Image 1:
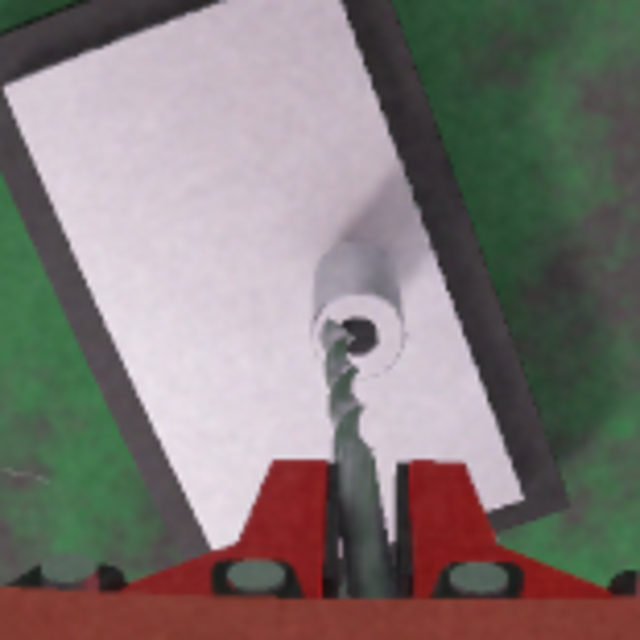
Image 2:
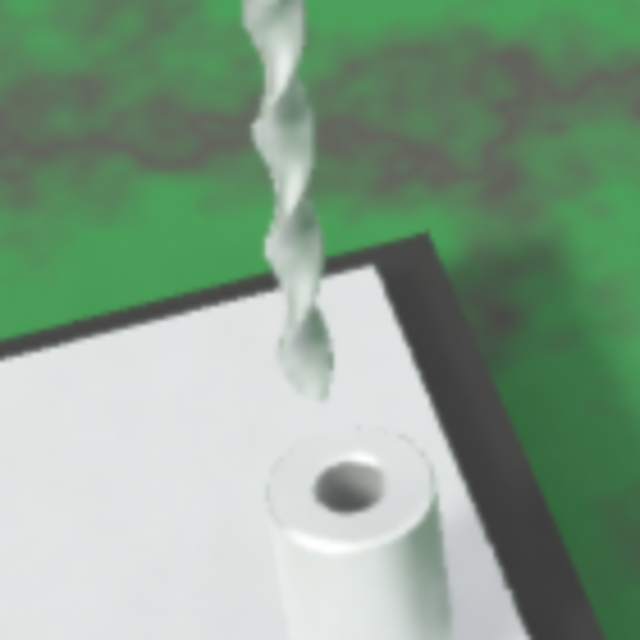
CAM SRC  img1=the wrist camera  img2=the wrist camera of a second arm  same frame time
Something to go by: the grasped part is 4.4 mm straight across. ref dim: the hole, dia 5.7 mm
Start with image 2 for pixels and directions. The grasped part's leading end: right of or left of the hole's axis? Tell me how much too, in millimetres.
2.1 mm left
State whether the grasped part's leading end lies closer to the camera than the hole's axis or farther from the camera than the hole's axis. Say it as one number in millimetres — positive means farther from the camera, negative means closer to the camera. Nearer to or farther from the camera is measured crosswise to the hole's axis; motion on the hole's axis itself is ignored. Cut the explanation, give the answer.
4.3
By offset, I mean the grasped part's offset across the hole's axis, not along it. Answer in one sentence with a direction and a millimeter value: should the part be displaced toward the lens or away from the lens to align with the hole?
It should be displaced 4.3 mm toward the lens.
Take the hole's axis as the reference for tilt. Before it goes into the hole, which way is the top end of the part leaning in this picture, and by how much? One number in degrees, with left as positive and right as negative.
-3°
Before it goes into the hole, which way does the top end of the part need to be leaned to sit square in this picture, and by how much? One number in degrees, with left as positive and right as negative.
3°
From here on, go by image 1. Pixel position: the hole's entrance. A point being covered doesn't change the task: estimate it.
(358, 336)
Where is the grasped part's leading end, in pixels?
(336, 330)
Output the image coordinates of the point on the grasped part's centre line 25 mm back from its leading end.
(347, 409)
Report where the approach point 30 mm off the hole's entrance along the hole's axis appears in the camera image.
(361, 432)
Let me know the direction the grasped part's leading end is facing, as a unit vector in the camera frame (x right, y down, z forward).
[-0.10, -0.29, 0.95]
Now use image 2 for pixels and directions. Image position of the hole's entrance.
(349, 484)
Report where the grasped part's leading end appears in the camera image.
(306, 385)
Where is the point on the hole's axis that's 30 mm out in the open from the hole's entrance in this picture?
(306, 195)
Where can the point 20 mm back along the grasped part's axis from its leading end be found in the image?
(289, 189)
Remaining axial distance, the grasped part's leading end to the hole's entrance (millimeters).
7.0 mm
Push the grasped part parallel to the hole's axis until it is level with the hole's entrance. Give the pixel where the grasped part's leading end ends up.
(316, 448)
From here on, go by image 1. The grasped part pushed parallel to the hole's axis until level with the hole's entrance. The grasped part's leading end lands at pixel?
(336, 311)
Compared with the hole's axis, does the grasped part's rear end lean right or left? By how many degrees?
3° right
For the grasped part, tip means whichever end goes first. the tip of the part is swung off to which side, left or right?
left
